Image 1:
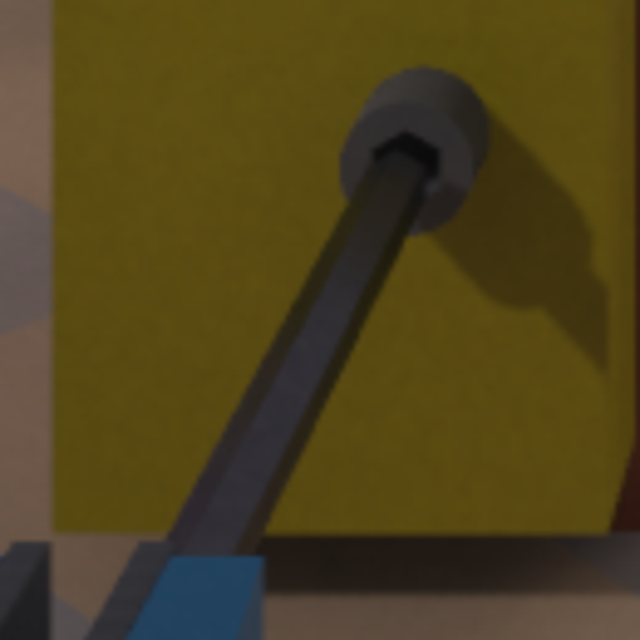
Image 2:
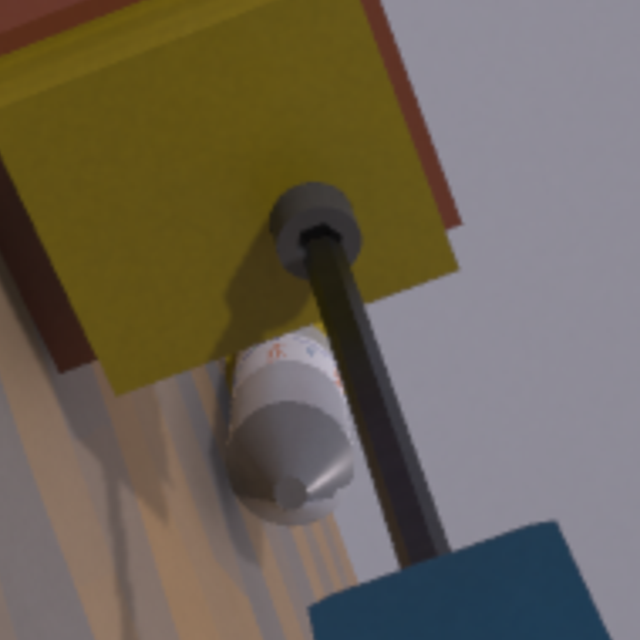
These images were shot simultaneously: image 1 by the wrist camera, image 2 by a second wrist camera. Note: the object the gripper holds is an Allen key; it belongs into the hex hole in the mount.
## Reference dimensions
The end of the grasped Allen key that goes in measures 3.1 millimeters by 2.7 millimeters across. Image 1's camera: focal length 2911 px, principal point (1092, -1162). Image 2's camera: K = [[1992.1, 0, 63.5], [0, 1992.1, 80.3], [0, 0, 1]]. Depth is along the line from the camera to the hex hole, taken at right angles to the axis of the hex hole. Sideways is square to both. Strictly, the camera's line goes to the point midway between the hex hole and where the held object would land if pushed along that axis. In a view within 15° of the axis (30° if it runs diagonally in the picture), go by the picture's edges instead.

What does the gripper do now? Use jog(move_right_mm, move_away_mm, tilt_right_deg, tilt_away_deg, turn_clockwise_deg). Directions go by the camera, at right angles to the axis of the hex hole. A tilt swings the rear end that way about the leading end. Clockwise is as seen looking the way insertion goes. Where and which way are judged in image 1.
jog(0.1, 0.0, 0, 0, 0)
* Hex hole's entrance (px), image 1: (405, 169)
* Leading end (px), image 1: (397, 181)
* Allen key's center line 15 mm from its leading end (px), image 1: (309, 351)
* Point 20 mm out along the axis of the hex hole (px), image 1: (286, 401)
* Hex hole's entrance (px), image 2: (319, 244)
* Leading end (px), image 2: (322, 252)
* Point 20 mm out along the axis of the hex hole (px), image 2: (371, 400)
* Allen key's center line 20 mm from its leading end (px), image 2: (376, 411)
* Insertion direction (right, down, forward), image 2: [-0.05, -0.42, 0.91]
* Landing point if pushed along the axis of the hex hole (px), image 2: (319, 243)
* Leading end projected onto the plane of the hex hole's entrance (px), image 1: (404, 167)
